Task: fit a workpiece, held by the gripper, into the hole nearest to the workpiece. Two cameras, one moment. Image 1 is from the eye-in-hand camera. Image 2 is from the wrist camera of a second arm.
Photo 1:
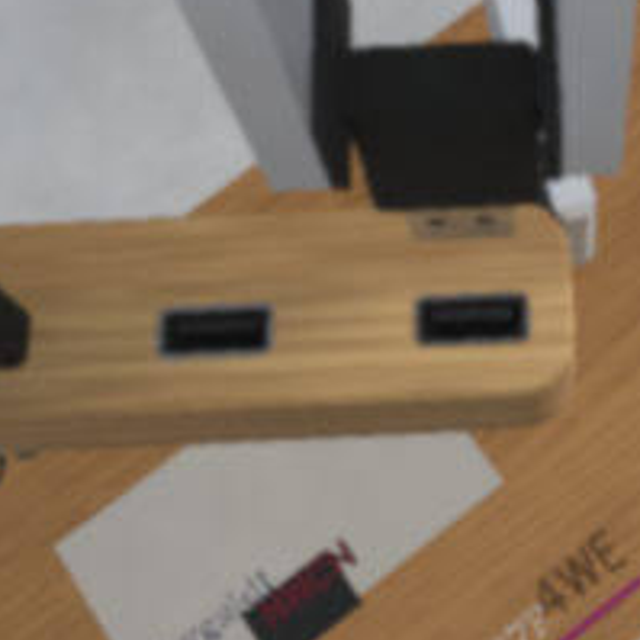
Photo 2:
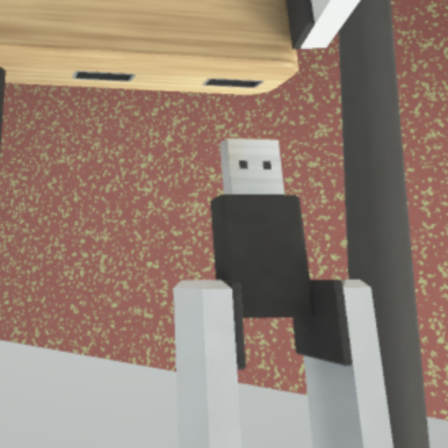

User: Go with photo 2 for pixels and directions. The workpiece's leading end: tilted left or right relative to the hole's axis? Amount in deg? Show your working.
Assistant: Leading end at (248, 141)
30 mm back along its center line: (263, 289)
If it were straight, that would be at (260, 289)
The difference has a component of 2.9 px right
At about 5.08 px/mm, that's 2.9 / 5.08 = 0.6 mm
Its tail end leans asin(0.6 / 30) = 1° that way, so its leading end points left
So: Left, 1°
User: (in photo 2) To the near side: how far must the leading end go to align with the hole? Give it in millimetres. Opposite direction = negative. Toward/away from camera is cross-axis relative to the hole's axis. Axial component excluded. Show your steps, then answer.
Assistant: Photo 2: leading end at (248, 141), hole at (232, 83)
Photo 1: leading end at (463, 221), hole at (472, 319)
Let g be the gap along the axis, d the offset away from photo 2's camera, and s the offset to the right in photo 2
s ≈ 2.6 mm
In photo 2 it looks 12.8 mm out along the axis: 0.96 g + 0.29 d = 12.8
In photo 1 it looks 11.0 mm out along the axis: 0.29 g - 0.94 d + 0.19 s = 11.0
Solving: g = 15.3 mm, d = -6.5 mm
So: -6.5
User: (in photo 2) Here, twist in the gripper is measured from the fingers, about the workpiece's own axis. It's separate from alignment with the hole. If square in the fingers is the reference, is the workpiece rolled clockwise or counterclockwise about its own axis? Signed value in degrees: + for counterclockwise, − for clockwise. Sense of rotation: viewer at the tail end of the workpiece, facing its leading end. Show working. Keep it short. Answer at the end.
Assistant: Across its leading end, its midline runs from (222, 140) to (274, 141)
Square in the fingers, that would run from (222, 140) to (274, 141)
So it's rolled about 0°
So: 0
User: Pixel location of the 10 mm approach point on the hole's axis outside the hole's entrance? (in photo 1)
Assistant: (467, 294)
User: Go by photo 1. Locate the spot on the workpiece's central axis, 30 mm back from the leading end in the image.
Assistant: (444, 102)
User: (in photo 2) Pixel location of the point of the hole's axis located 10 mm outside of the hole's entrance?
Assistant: (235, 124)
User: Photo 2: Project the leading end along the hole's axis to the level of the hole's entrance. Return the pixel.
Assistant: (243, 74)
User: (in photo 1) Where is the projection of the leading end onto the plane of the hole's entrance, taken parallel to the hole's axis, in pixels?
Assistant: (471, 264)
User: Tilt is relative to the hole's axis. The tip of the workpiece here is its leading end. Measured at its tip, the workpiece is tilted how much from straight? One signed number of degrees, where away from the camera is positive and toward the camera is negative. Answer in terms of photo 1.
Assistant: -2°
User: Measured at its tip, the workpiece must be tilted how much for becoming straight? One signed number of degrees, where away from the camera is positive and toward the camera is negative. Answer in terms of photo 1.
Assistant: +2°
